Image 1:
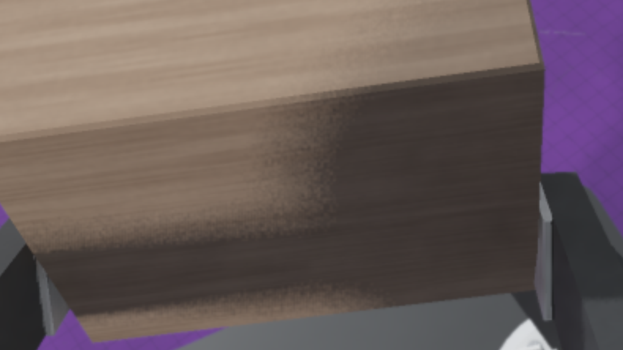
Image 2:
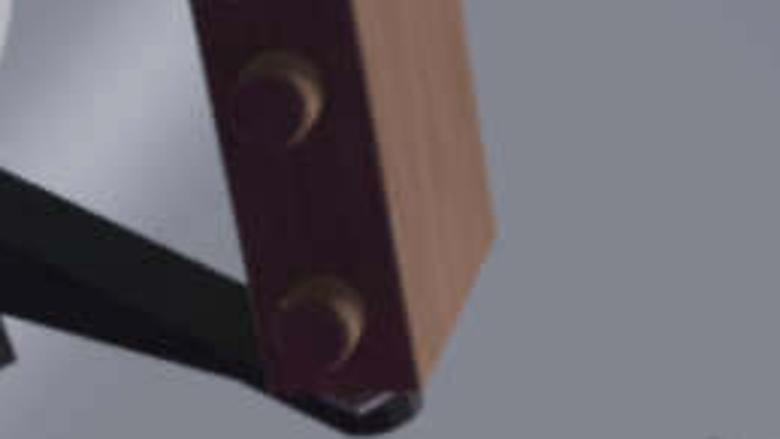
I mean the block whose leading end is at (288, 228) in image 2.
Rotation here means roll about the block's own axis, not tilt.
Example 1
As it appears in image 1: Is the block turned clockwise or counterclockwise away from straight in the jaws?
counterclockwise

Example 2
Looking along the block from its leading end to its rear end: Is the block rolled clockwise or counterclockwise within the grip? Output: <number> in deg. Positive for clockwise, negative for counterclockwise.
4

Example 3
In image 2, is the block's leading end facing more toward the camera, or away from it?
toward
